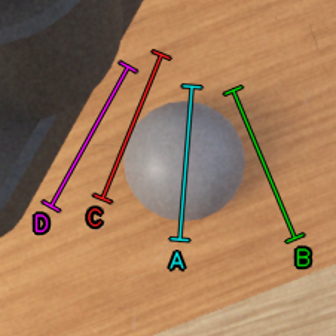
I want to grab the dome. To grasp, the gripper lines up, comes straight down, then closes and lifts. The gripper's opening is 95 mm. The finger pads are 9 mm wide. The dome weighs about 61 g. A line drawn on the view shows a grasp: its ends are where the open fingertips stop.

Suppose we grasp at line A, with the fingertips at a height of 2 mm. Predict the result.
It's held firmly, and lifts cleanly.
